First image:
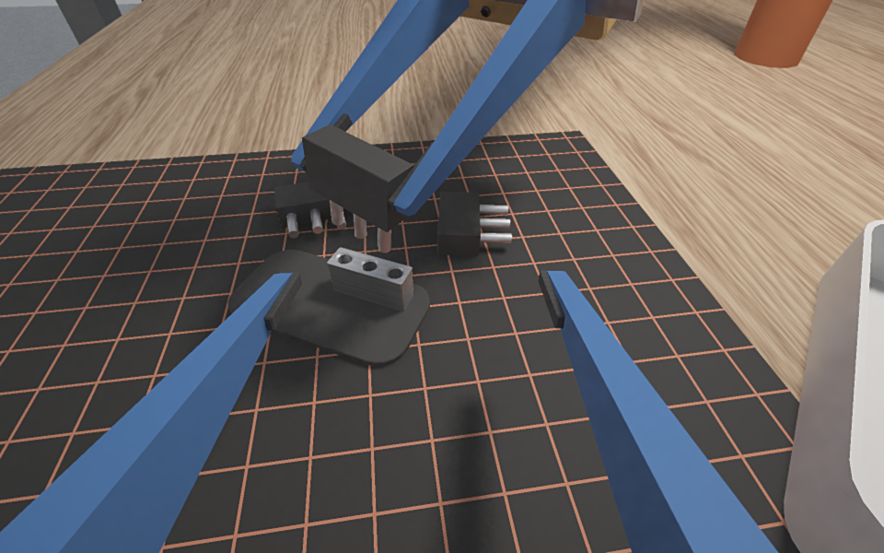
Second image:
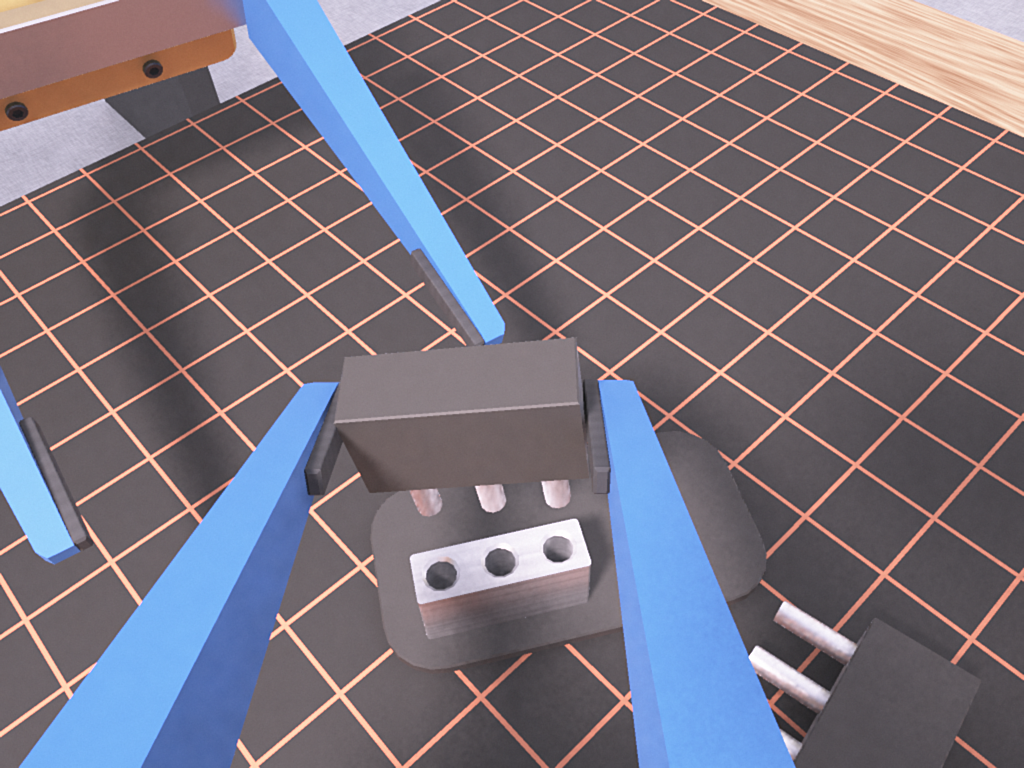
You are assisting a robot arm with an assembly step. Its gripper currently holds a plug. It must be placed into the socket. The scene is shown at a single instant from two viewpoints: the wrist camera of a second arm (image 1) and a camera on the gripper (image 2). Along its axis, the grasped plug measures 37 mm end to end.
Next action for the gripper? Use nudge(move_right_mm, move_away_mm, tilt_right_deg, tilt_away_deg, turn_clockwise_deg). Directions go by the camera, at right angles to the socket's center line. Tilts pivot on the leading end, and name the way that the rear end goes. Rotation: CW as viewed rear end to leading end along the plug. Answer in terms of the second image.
nudge(0.1, -2.5, 6, 1, -13)
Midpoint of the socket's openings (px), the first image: (369, 265)
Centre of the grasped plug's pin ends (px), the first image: (360, 234)
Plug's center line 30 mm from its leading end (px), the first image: (357, 167)
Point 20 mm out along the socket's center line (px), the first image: (363, 227)
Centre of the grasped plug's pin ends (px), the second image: (493, 501)
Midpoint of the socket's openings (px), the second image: (500, 560)
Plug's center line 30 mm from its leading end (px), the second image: (464, 404)
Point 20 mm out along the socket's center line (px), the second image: (494, 507)
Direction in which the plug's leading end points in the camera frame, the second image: [0.14, 0.61, 0.78]
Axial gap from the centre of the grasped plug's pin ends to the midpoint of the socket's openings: 18.3 mm
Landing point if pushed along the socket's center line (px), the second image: (498, 549)
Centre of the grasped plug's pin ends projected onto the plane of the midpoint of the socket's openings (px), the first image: (366, 268)

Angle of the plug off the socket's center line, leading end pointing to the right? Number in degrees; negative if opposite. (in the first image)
-5

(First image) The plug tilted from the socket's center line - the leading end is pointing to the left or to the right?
Left
